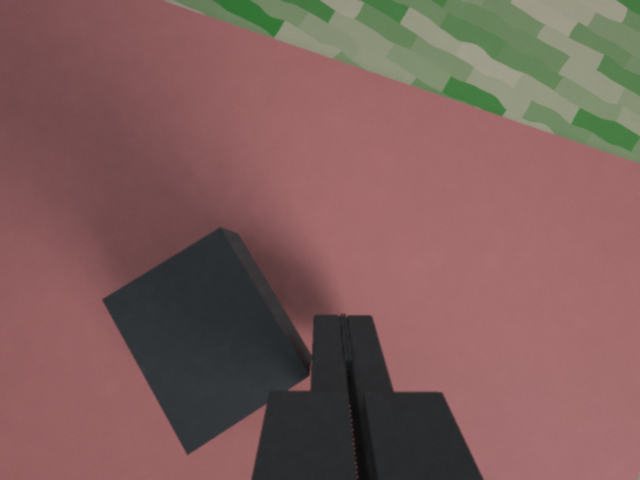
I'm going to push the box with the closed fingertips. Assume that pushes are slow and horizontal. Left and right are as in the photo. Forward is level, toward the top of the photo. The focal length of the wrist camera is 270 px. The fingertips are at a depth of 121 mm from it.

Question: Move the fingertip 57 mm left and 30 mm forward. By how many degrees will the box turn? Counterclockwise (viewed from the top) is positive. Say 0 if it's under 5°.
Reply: 18
